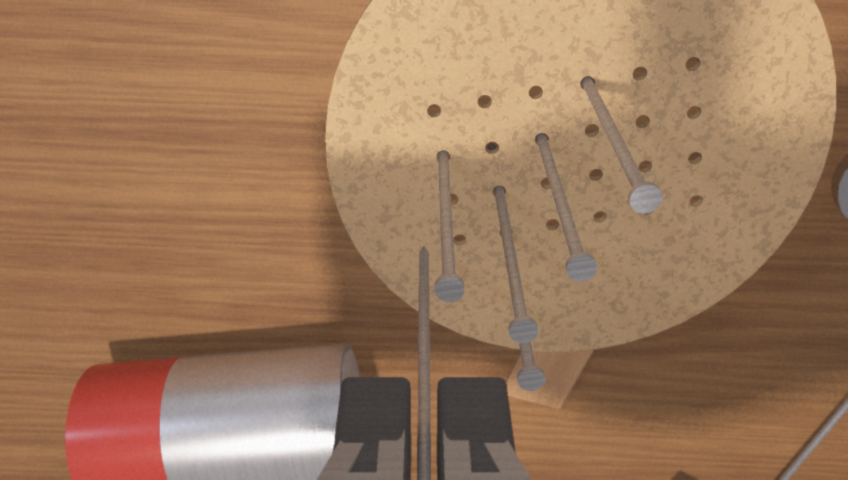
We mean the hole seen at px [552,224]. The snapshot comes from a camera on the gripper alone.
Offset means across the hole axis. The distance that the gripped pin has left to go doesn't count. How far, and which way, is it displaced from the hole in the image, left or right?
25 mm left

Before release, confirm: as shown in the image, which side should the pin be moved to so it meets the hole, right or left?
Right
